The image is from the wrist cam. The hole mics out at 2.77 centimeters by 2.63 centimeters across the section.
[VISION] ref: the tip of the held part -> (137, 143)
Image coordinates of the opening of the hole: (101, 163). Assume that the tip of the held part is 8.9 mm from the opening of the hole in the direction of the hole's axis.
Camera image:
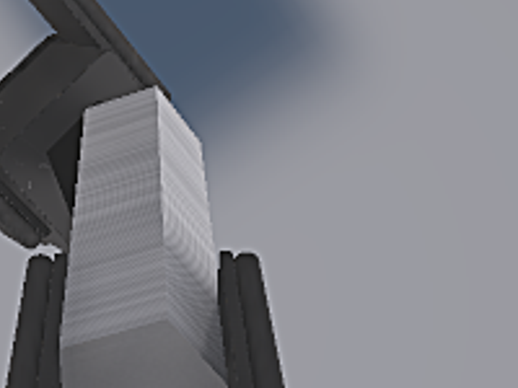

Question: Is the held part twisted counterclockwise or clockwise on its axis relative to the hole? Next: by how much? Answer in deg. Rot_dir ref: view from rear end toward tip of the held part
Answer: 16 degrees clockwise
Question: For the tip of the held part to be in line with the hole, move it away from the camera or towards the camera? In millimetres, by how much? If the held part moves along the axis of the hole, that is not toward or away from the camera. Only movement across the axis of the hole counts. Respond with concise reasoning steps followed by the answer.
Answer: Tip at (137, 143), hole at (101, 163)
Gap along the axis ≈ 8.9 mm
Pushed straight in, it lands at (119, 136)
Its miss has a component of 7.6 px away from the camera
Scale that way ≈ 3.75 px/mm
Offset = 7.6 / 3.75 = 2.0 mm
Answer: 2.0 mm towards
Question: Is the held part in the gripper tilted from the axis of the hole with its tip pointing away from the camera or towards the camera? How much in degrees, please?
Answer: 22 degrees away
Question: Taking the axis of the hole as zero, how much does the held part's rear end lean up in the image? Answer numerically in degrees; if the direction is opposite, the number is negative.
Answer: -24
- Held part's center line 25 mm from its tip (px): (137, 194)
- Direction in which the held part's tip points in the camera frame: [-0.02, -0.57, 0.82]
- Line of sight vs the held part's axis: 25 degrees
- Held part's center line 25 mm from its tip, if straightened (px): (196, 163)
